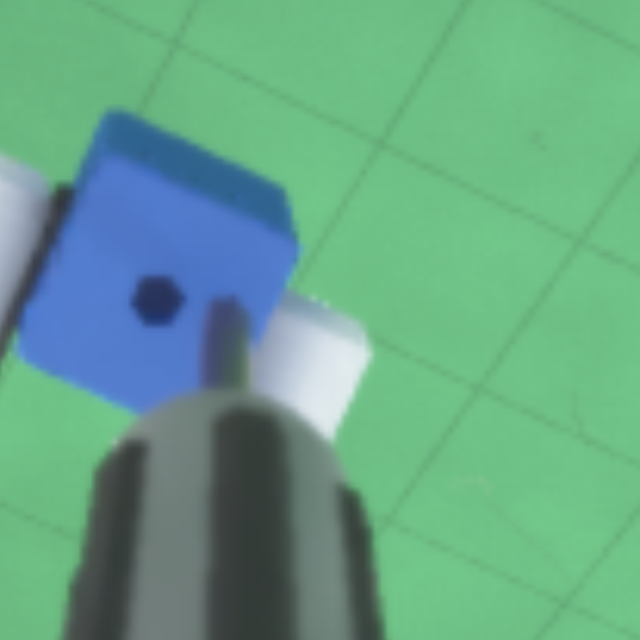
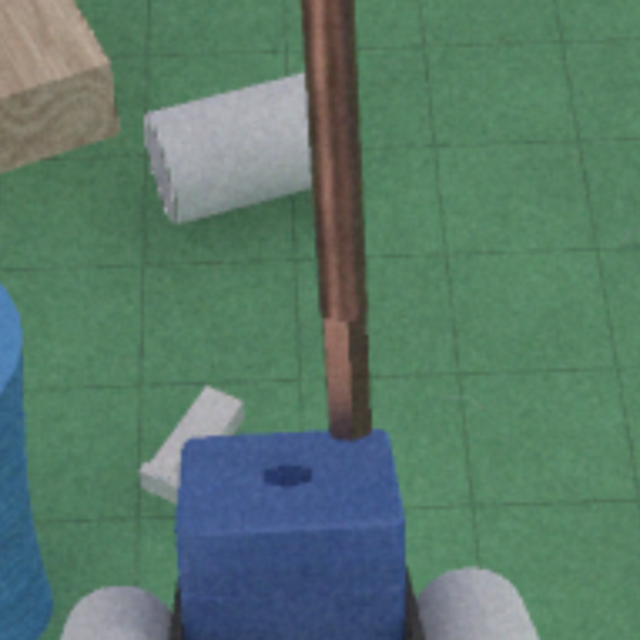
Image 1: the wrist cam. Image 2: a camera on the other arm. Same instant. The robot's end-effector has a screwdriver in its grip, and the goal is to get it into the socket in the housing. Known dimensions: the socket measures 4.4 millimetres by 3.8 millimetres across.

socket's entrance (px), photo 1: [157, 300]
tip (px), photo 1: [226, 317]
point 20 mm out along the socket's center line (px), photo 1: [158, 359]
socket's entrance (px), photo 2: [287, 475]
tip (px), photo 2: [350, 433]
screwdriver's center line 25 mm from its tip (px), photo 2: [333, 109]
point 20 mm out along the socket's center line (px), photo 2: [274, 223]
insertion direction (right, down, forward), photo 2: [0.04, 0.87, 0.49]
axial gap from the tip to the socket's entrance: 2.7 mm
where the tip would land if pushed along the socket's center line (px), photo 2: [351, 464]
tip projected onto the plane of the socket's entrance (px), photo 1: [225, 310]

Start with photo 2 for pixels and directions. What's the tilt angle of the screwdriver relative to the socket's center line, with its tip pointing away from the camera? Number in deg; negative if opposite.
2

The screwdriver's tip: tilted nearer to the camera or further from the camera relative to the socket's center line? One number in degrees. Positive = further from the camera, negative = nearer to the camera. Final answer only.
2

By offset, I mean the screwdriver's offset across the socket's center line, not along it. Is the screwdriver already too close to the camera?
No

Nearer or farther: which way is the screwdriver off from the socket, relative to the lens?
Farther

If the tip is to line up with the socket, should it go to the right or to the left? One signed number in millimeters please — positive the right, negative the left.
-5.0

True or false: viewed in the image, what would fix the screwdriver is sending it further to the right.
False

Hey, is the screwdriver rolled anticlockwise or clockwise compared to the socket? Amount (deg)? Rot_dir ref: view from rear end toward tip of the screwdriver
Hard to tell from this view: probably between 13° clockwise and 17° anticlockwise. I'd look again from closer, or from another side.
